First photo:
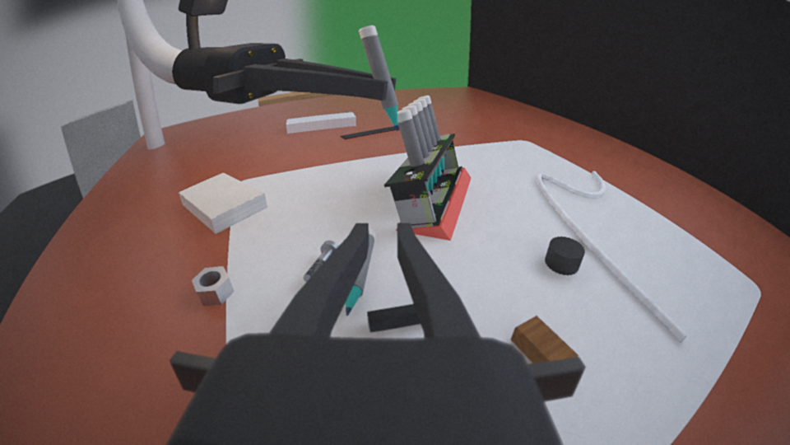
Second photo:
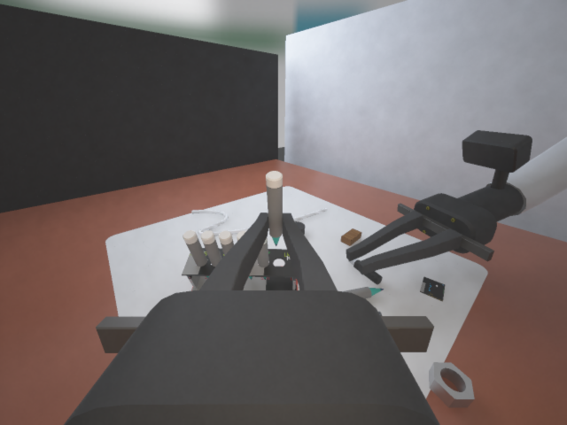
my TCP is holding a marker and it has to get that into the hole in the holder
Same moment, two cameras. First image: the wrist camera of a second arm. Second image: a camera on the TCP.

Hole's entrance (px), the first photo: (411, 171)
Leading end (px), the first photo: (397, 131)
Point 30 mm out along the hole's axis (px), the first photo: (401, 137)
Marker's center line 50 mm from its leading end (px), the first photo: (380, 71)
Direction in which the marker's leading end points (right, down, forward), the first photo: [0.27, 0.86, 0.43]
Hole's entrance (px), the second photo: (279, 262)
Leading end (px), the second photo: (276, 245)
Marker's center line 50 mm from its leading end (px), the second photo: (275, 210)
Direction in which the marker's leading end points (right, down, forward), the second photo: [-0.01, 0.72, 0.69]
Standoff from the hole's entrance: 35.1 mm
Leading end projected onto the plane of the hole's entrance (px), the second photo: (276, 264)
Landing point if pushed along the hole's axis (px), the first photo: (409, 170)
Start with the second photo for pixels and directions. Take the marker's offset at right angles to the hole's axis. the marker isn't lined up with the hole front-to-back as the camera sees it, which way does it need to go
back, away from the camera
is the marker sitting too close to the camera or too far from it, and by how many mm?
too close to the camera, 2.7 mm
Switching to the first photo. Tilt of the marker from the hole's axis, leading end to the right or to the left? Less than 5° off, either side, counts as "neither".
neither
